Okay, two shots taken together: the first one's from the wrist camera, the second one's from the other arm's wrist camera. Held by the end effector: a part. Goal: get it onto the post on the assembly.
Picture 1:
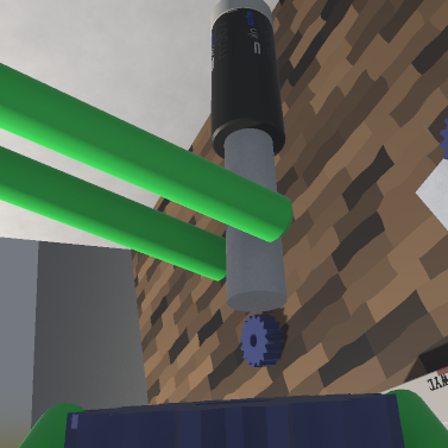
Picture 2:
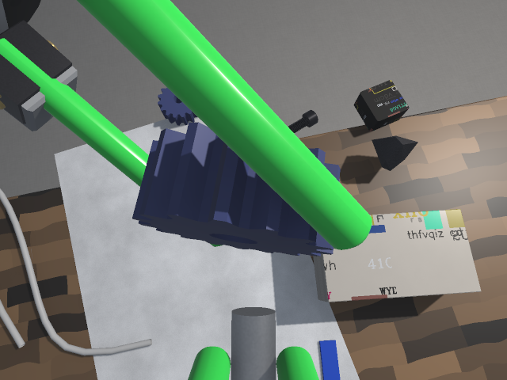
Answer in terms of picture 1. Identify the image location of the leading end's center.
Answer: (234, 402)
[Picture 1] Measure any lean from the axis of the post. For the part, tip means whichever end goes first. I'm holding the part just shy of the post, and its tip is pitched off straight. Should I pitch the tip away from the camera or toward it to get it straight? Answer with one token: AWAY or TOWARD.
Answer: AWAY
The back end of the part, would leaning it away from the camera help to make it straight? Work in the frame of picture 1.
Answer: No
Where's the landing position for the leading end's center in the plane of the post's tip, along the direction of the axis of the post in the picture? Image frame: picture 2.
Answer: (232, 318)
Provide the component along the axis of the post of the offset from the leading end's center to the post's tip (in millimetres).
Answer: 20.6
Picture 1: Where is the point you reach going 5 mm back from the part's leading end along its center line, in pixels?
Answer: (235, 436)
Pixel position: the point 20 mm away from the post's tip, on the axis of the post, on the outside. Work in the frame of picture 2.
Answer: (253, 241)
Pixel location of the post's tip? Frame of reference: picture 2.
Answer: (253, 311)
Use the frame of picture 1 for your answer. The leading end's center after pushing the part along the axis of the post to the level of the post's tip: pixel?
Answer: (231, 285)
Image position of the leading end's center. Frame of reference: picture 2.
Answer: (233, 238)
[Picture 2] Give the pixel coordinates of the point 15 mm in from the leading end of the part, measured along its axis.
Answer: (242, 186)
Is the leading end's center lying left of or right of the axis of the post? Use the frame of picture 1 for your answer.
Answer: Left
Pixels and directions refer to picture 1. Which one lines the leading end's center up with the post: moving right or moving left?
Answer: Right
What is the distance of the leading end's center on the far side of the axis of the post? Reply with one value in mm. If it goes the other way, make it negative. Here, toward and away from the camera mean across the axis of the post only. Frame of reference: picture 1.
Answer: -9.6
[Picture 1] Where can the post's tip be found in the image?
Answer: (257, 301)
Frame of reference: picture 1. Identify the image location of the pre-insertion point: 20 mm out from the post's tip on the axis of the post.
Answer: (262, 406)
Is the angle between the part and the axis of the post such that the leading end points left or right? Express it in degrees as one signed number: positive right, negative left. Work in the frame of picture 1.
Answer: -1
